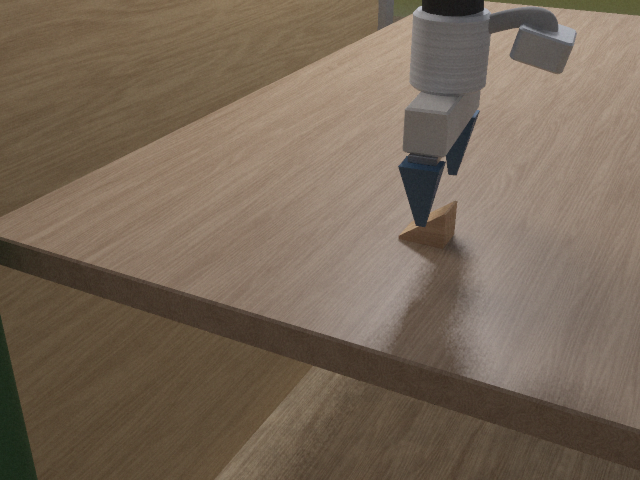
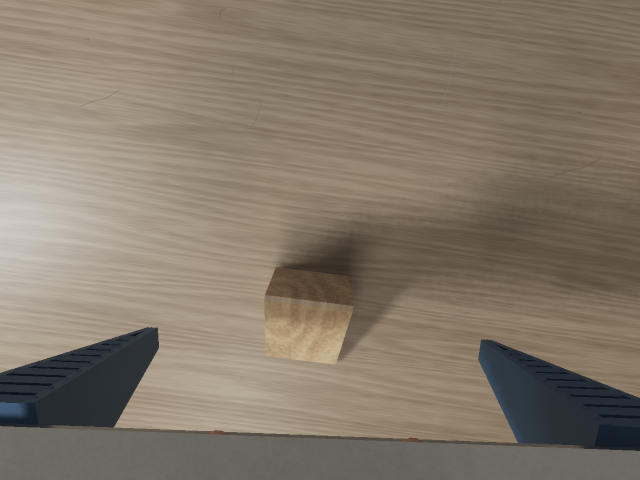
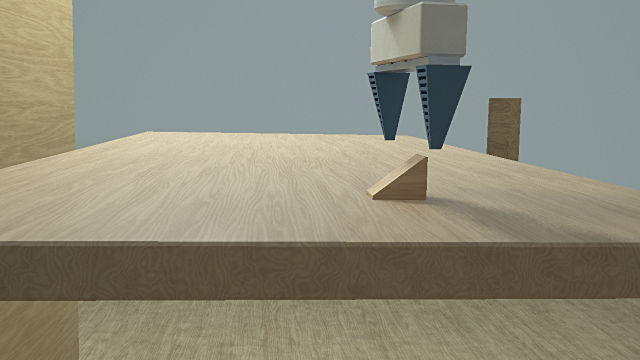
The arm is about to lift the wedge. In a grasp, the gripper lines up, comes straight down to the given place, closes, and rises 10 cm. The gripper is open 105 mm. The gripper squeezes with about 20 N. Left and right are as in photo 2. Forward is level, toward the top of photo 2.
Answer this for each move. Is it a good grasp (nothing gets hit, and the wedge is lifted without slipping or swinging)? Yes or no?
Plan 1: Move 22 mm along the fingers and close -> Yes
